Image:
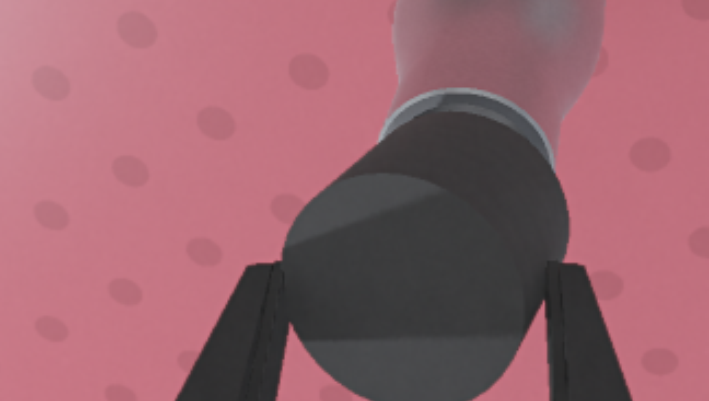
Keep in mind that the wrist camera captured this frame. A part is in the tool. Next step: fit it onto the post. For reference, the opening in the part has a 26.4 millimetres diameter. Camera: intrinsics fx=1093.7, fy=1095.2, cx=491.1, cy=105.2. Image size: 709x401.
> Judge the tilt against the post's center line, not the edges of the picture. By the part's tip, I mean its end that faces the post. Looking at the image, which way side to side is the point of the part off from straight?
Right

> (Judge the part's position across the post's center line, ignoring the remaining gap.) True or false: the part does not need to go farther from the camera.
True

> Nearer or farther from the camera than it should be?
farther

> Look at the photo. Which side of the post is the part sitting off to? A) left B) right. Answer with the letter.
B

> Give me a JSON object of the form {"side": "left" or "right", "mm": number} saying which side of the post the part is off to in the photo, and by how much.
{"side": "right", "mm": 1.2}

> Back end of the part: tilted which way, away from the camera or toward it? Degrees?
Toward the camera, 11°
